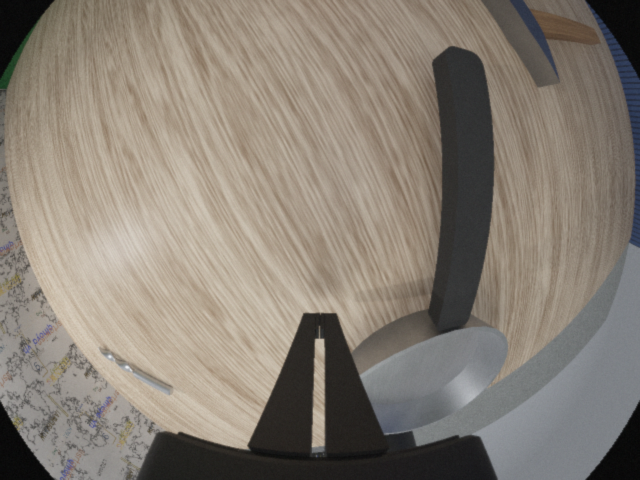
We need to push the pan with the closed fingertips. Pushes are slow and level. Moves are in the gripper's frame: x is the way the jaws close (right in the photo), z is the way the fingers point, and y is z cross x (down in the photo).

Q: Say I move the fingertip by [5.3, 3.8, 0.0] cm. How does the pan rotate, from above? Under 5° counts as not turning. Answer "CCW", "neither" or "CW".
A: neither

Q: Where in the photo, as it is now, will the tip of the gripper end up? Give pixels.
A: [397, 356]

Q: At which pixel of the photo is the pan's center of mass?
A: [423, 366]
